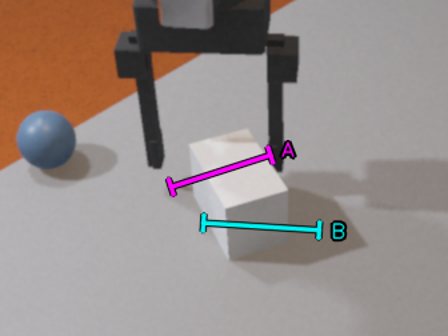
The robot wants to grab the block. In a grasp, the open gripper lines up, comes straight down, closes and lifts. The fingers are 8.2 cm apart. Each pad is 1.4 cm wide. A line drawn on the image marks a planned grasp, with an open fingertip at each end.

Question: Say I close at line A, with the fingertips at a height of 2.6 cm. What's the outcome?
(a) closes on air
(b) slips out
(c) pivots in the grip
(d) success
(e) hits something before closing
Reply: d
